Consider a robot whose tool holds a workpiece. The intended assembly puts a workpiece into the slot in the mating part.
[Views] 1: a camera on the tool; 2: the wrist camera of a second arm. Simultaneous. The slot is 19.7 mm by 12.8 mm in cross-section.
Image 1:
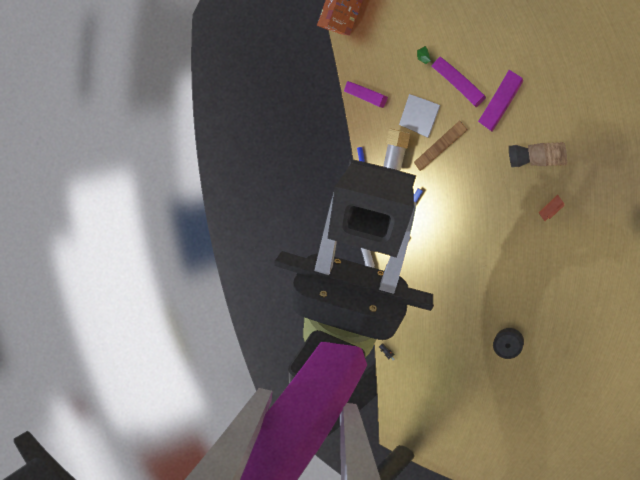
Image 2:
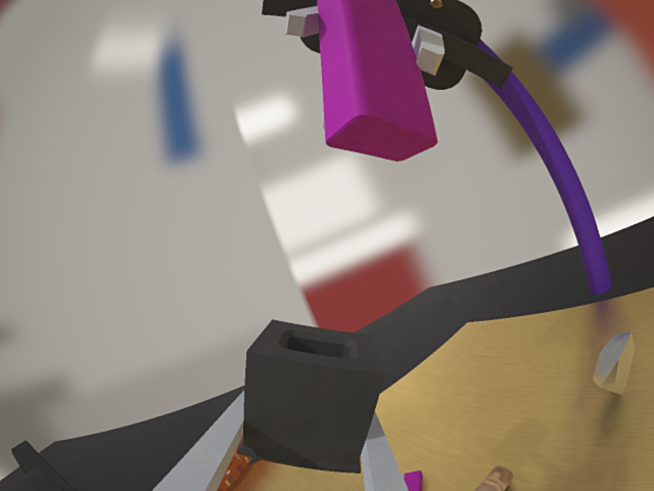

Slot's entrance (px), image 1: x=367, y=223
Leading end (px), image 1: x=343, y=353
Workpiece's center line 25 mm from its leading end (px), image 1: x=311, y=402
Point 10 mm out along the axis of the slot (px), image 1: x=364, y=235
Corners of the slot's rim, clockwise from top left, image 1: x=349, y=206, x=391, y=217, x=385, y=240, x=345, y=229
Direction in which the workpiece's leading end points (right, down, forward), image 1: [0.49, -0.42, 0.77]
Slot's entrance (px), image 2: x=319, y=343
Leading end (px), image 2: x=384, y=143
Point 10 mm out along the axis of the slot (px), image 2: x=324, y=312
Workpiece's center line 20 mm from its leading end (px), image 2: x=371, y=63
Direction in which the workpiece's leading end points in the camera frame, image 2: [0.05, 1.00, -0.07]
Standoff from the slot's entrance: 49.5 mm
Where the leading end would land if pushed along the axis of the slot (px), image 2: x=340, y=403
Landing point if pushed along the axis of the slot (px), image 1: x=366, y=274
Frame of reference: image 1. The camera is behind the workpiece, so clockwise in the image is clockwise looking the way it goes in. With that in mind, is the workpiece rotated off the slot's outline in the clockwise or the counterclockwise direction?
It's rotated off in the counterclockwise direction.
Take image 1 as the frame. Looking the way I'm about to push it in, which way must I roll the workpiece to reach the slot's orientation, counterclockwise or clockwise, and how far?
Clockwise, 29.6°.
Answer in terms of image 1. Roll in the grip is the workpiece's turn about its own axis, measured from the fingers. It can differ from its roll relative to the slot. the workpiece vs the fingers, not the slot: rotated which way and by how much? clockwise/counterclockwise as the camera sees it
counterclockwise, 27.7°
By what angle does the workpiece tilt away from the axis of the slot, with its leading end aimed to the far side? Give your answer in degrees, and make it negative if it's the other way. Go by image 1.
4.7
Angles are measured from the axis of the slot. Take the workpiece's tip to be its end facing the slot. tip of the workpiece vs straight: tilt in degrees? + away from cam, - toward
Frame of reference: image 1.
+4.7°
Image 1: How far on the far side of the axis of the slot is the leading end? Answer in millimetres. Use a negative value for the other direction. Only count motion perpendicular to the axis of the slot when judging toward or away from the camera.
30.1
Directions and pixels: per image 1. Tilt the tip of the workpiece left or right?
Left
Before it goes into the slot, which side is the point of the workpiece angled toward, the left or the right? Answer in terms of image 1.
It's angled toward the right.
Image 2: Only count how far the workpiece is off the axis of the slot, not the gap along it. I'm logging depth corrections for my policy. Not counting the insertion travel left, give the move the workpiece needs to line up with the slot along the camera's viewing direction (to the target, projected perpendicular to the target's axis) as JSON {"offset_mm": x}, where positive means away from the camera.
{"offset_mm": 29.8}
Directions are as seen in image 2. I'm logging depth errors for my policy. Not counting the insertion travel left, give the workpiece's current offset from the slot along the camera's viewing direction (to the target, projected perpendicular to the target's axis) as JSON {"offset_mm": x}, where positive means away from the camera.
{"offset_mm": -29.8}
